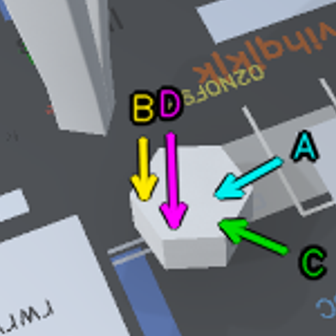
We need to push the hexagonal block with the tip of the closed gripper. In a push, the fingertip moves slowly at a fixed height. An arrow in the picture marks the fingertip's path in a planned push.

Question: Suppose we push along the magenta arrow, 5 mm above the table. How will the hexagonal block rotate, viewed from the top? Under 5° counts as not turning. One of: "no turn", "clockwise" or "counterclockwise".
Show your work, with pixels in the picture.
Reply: The push goes from (170, 135) to (174, 224).
In the picture, it goes mostly down.
The center of mass is at (192, 207). Projected to the push's height, it's at (193, 216).
The push's line passes left of the center of mass.
Pushing down, left of the center of mass, turns it counterclockwise.
Answer: counterclockwise
